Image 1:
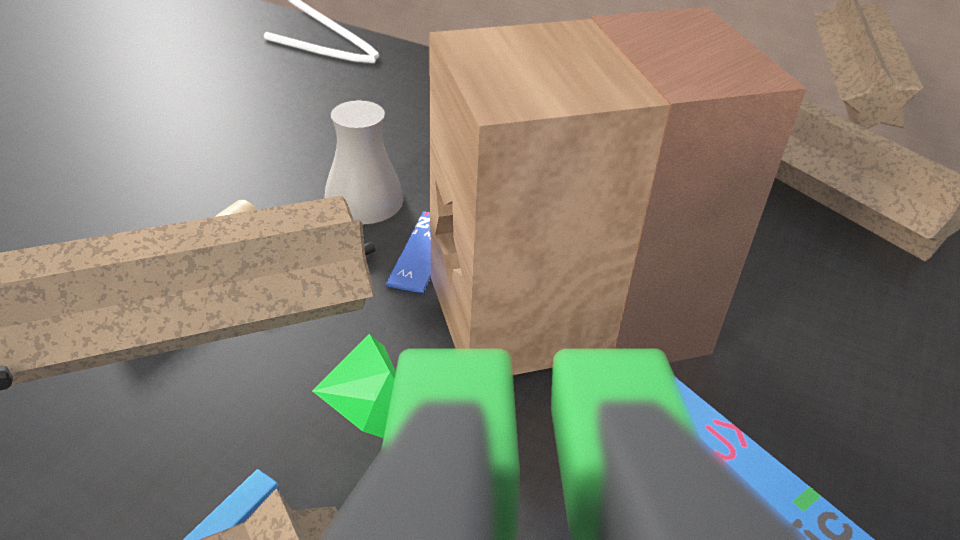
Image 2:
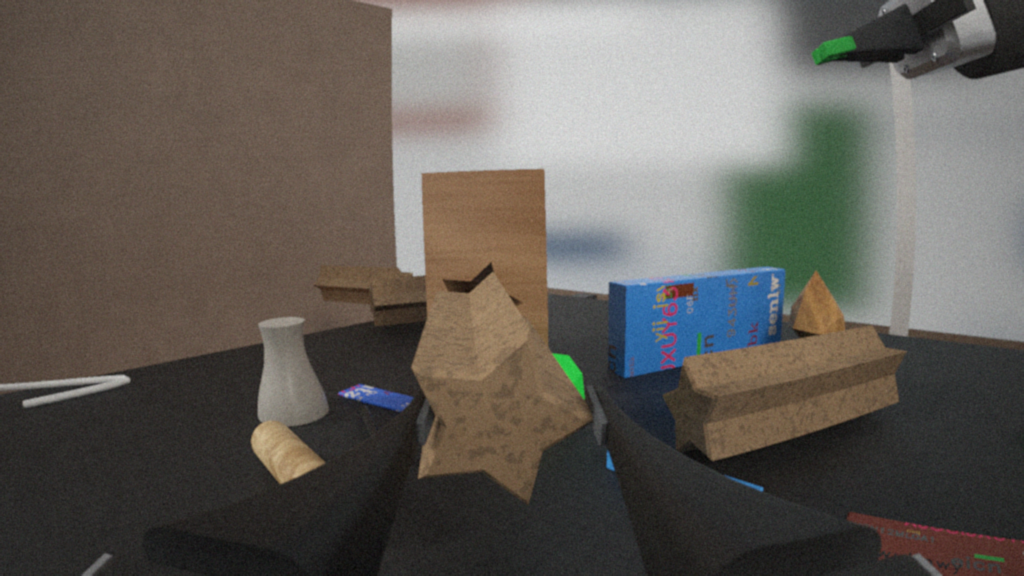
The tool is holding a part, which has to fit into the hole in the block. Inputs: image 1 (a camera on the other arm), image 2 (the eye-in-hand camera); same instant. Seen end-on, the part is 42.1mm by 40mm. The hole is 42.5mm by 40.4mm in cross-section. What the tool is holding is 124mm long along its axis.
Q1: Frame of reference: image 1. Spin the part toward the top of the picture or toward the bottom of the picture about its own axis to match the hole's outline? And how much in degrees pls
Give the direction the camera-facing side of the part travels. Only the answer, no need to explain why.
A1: 2° up
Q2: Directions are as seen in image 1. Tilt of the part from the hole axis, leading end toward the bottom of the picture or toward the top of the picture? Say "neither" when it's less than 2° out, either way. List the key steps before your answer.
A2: Leading end at (359, 253)
50 mm back along its center line: (212, 282)
If it were straight, that would be at (212, 275)
The difference has a component of 6.5 px toward the bottom of the picture
At about 2.97 px/mm, that's 6.5 / 2.97 = 2.2 mm
Its tail end leans asin(2.2 / 50) = 3° that way, so its leading end points toward the top of the picture
So: up
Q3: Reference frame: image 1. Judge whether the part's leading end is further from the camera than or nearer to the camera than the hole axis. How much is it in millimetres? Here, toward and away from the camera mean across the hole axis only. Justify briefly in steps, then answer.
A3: Leading end at (359, 253), hole at (446, 236)
Gap along the axis ≈ 32.2 mm
Pushed straight in, it lands at (447, 240)
Its miss has a component of 0.3 px nearer to the camera
Scale that way ≈ 0.54 px/mm
Offset = 0.3 / 0.54 = 0.6 mm
So: 0.6 mm nearer
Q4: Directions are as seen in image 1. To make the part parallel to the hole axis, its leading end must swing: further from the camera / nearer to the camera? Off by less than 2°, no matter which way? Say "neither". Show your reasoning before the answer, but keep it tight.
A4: If it were straight, the part would be seen about 85° from end-on
It's seen about 80° from end-on
Its tail end leans 85 - 80 = 5° nearer to the camera, so its leading end points further from the camera
So: nearer
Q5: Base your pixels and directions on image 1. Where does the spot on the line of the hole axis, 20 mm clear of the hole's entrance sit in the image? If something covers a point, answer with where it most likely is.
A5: (392, 244)
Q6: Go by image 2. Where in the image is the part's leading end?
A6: (477, 319)
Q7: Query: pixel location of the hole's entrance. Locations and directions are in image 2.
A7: (479, 303)
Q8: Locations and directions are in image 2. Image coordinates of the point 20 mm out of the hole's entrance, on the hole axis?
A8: (476, 311)
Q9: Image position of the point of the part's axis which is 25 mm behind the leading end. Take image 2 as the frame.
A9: (480, 330)
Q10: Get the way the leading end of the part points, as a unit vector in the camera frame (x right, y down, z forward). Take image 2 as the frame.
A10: [-0.10, -0.13, 0.99]
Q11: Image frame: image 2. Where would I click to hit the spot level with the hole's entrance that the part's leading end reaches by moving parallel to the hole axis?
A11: (481, 305)
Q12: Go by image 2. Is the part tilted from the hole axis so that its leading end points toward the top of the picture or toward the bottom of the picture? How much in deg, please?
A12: 2° down
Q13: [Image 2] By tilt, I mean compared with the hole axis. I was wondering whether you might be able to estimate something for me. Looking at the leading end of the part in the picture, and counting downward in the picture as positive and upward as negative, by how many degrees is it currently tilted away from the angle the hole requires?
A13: +2°
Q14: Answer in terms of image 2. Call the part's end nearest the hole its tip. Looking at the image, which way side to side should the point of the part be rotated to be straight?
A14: Right
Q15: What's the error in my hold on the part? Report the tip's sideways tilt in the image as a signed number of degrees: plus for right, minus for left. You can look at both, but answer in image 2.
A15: -6°
